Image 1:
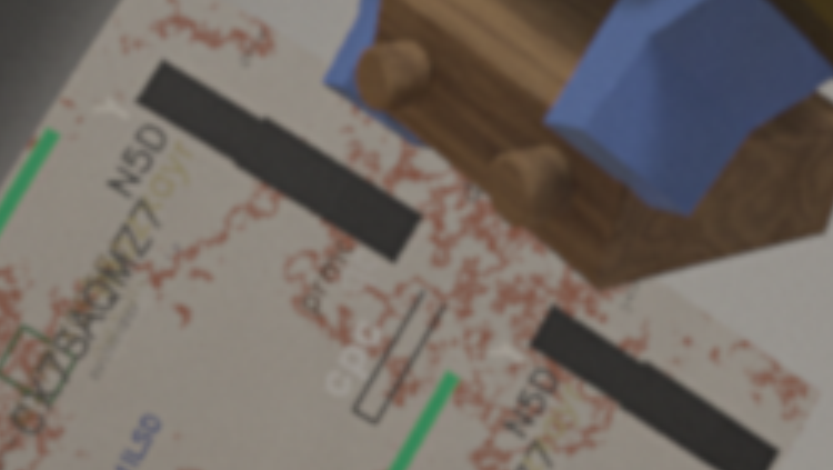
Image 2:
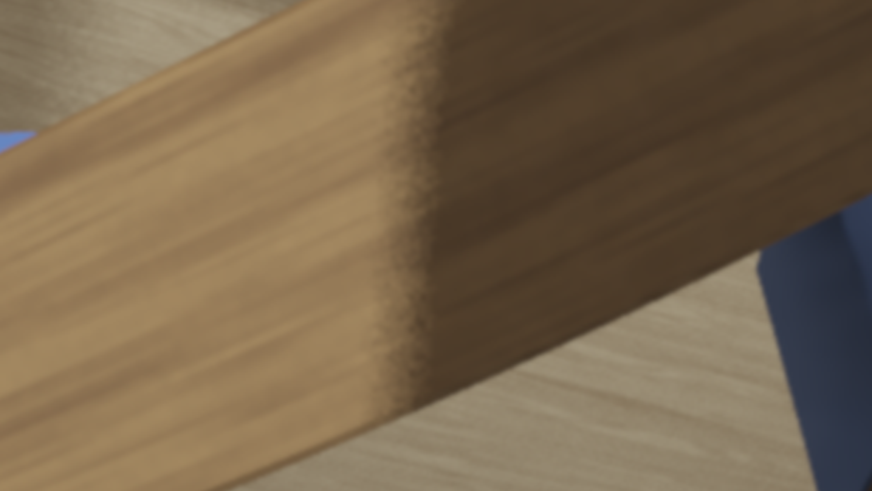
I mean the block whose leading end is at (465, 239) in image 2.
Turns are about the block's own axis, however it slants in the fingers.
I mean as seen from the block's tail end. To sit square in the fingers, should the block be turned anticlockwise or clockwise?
clockwise
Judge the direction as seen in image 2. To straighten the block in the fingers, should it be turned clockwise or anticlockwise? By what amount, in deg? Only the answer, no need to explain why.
clockwise, 23°
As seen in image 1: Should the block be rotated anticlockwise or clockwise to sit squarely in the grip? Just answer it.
anticlockwise
